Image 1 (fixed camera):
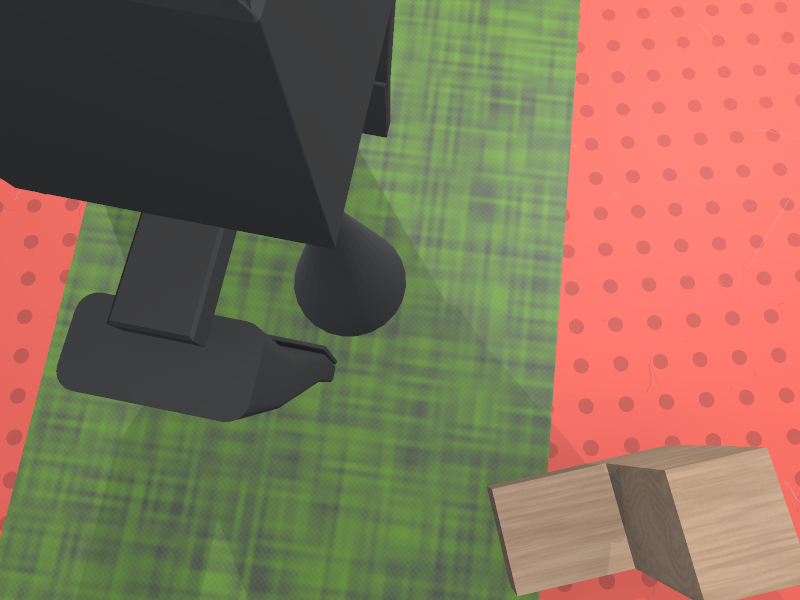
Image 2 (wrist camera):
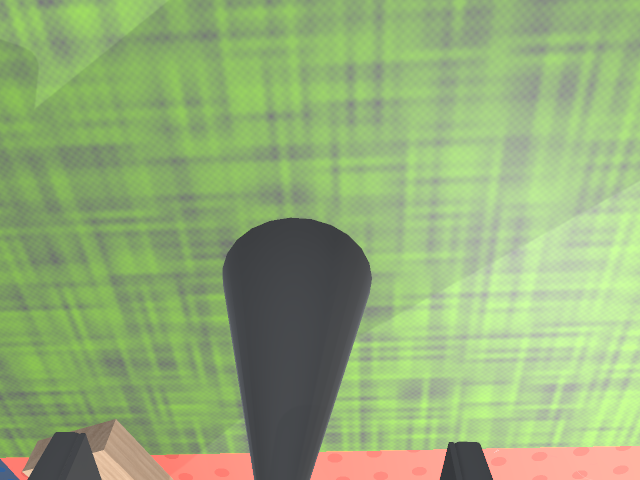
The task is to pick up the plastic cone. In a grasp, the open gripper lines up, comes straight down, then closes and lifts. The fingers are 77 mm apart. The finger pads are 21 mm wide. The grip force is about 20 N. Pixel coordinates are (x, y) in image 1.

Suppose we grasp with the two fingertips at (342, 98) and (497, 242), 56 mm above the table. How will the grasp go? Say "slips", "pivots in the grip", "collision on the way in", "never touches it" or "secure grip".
never touches it
